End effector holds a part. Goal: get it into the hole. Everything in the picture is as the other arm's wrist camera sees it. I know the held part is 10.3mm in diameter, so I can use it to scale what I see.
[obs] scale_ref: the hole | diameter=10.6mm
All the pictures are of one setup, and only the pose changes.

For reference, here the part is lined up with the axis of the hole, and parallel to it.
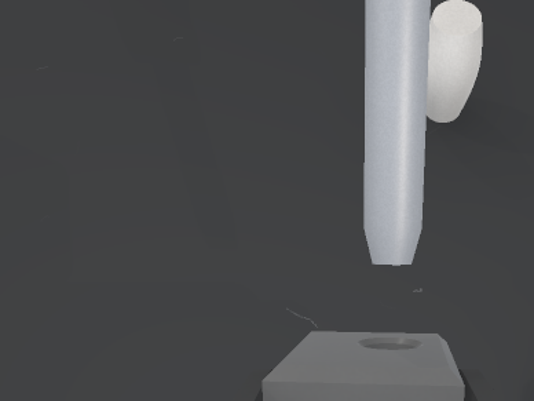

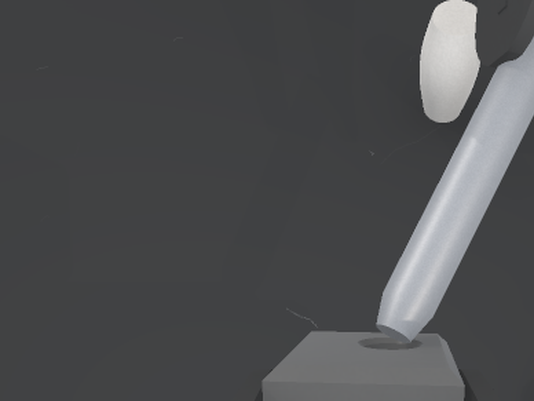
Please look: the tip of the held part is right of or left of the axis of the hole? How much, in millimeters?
right, 1 mm
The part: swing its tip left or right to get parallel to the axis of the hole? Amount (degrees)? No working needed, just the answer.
right, 25°
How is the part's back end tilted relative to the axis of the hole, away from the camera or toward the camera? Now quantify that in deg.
away, 24°
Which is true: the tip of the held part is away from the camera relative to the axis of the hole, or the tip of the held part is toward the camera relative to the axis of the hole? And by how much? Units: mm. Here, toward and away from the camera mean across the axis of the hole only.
toward, 2 mm
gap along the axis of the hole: 2 mm

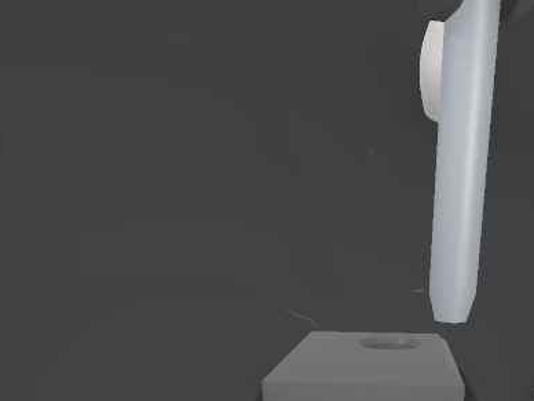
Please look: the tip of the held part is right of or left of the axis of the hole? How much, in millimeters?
right, 12 mm
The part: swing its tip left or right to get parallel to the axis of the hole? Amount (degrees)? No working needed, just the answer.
right, 1°
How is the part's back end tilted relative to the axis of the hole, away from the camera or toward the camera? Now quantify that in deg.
toward, 1°
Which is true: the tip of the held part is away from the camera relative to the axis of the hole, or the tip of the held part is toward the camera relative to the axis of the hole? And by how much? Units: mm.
away, 23 mm
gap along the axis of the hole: 1 mm
